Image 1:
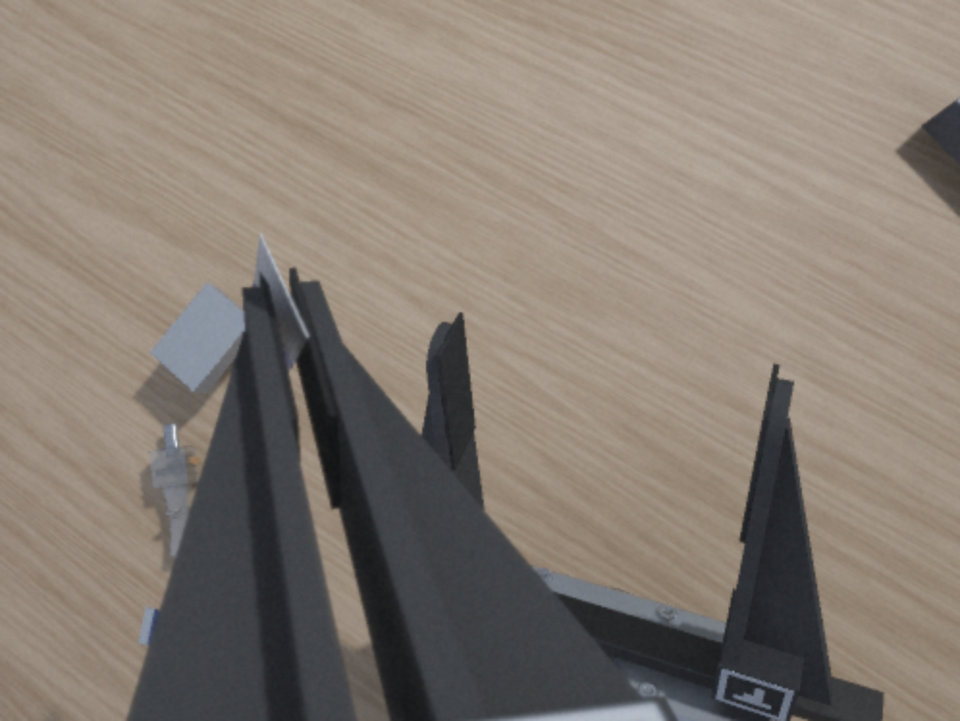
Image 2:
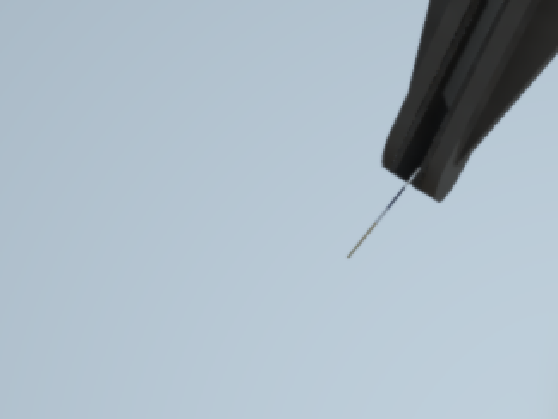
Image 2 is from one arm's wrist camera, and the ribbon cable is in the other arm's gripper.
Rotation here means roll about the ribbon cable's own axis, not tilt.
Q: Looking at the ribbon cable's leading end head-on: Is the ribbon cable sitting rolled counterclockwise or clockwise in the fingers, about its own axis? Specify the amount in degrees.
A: 18 degrees clockwise
